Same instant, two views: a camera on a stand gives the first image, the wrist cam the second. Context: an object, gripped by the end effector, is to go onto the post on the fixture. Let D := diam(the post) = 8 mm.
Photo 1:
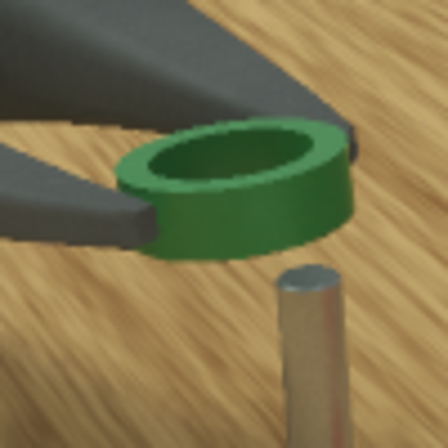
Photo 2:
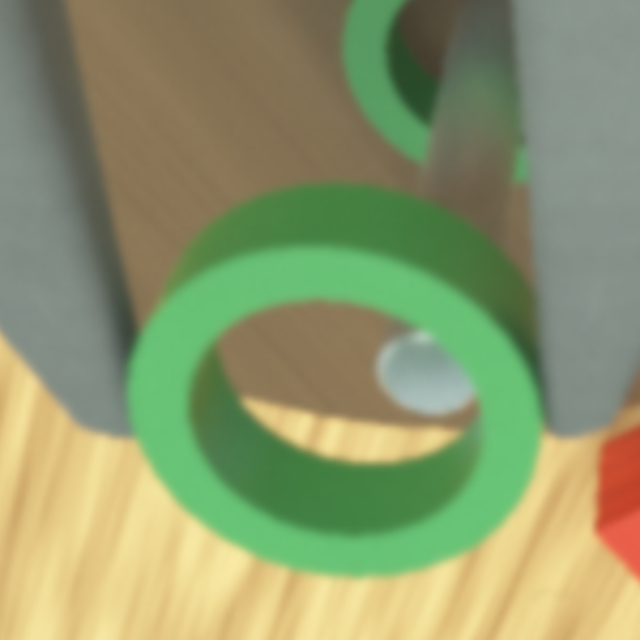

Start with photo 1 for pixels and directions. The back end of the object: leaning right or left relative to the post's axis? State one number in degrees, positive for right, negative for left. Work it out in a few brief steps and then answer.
Leading end at (240, 223)
10 mm back along its center line: (229, 142)
If it were straight, that would be at (233, 143)
The difference has a component of 4.8 px left
At about 8.58 px/mm, that's 4.8 / 8.58 = 0.6 mm
Its back end leans asin(0.6 / 10) = 3° that way, so its leading end points right
Final answer: -3
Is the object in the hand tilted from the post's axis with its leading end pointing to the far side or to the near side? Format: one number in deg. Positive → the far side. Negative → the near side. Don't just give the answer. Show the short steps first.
Leading end at (240, 223)
10 mm back along its center line: (229, 142)
If it were straight, that would be at (233, 143)
The difference has a component of 1.4 px to the far side
At about 2.8 px/mm, that's 1.4 / 2.8 = 0.5 mm
Its back end leans asin(0.5 / 10) = 3° that way, so its leading end points to the near side
Final answer: -3
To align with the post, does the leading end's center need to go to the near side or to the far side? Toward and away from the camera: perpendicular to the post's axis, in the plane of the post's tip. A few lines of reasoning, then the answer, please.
Photo 1: leading end at (240, 223), post at (308, 275)
Photo 2: leading end at (358, 350), post at (429, 377)
Let g be the gap along the axis, d the offset away from photo 1's camera, and s the offset to the right in photo 1
s ≈ -7.5 mm
In photo 1 it looks 6.7 mm out along the axis: 0.93 g + 0.37 d = 6.7
In photo 2 it looks -1.0 mm out along the axis: 0.65 g - 0.69 d + 0.33 s = -1.0
Solving: g = 5.9 mm, d = 3.4 mm
Final answer: Near side
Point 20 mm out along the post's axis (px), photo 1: (296, 114)
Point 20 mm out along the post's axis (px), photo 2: (393, 566)
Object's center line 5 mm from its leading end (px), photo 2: (345, 391)
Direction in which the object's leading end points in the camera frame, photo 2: [0.01, -0.56, 0.83]
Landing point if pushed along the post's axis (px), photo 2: (370, 299)
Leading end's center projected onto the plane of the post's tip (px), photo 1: (244, 270)
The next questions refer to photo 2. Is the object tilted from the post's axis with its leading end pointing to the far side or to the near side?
Far side
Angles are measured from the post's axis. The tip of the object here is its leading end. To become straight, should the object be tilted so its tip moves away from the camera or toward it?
It should be tilted so its tip moves toward the camera.
